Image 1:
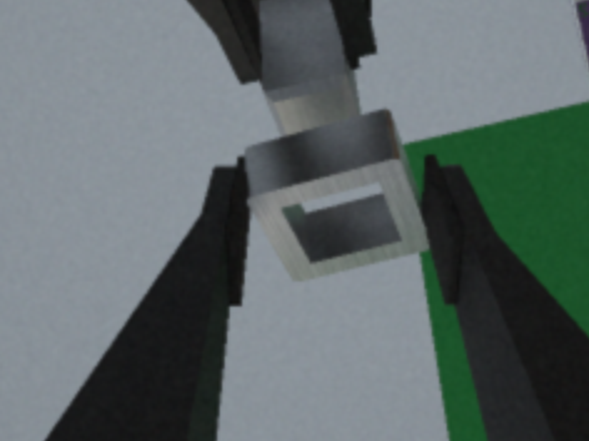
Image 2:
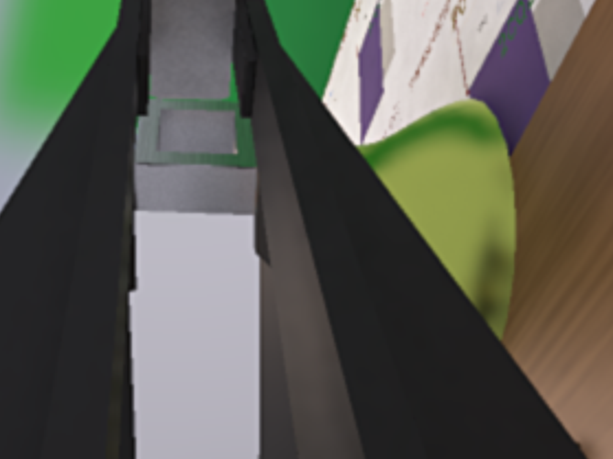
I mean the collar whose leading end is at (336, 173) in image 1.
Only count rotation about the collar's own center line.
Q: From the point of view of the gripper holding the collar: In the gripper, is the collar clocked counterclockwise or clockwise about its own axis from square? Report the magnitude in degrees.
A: counterclockwise, 18°
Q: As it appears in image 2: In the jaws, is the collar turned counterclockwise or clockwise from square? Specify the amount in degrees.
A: clockwise, 18°
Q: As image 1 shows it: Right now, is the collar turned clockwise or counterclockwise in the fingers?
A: counterclockwise
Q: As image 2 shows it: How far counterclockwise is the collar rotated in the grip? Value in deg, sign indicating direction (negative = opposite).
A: -18
